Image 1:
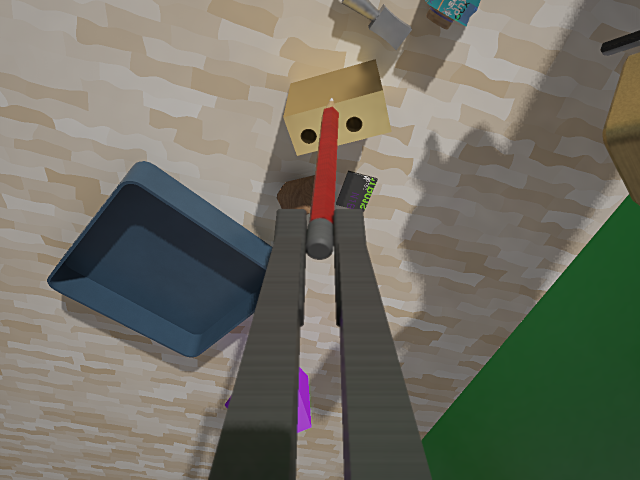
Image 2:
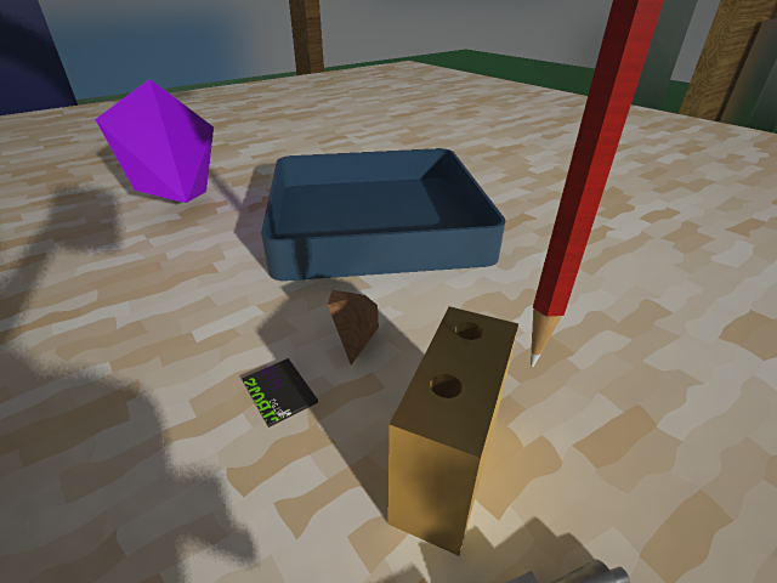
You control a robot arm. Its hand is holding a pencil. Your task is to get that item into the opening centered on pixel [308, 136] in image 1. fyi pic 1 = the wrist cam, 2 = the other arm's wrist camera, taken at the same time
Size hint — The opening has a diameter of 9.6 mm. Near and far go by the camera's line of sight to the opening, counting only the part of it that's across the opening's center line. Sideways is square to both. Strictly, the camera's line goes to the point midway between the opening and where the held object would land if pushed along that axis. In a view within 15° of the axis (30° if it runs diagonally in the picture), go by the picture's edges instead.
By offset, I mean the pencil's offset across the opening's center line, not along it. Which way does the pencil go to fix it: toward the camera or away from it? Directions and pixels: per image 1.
Away from the camera, 27 mm.
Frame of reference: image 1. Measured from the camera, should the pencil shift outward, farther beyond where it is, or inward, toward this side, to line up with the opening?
Outward
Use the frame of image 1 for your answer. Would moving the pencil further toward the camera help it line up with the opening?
No
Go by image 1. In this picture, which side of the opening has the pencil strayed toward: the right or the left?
It has strayed toward the right.
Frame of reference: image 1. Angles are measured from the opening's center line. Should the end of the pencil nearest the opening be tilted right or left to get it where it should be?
left
